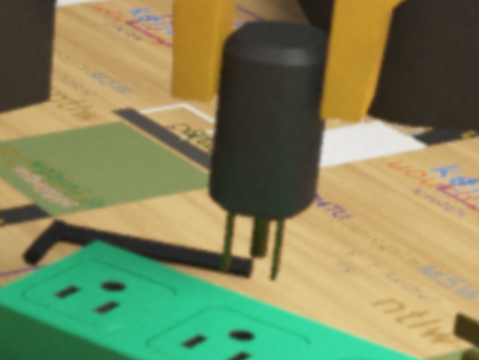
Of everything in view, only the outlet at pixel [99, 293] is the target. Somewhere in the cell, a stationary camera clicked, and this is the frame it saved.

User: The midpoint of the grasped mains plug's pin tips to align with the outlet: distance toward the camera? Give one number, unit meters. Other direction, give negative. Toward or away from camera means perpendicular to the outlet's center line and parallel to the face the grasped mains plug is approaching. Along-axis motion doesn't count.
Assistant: 0.021
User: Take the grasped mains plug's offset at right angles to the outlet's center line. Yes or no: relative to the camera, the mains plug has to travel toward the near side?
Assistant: Yes
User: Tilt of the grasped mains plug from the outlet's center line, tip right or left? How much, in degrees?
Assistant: 0°
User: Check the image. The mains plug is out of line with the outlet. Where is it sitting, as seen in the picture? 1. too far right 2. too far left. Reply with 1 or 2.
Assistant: 1
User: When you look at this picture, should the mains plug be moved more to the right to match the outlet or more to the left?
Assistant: left
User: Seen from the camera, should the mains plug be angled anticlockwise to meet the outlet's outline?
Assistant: No
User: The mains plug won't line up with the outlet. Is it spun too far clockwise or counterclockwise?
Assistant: It's spun 22° too far counterclockwise.
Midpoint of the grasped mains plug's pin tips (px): (253,265)
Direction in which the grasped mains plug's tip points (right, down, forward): [0.00, 0.89, 0.46]
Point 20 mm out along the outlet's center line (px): (104,221)
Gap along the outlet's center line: 0.002 m
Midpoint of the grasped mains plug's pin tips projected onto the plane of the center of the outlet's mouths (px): (252,272)
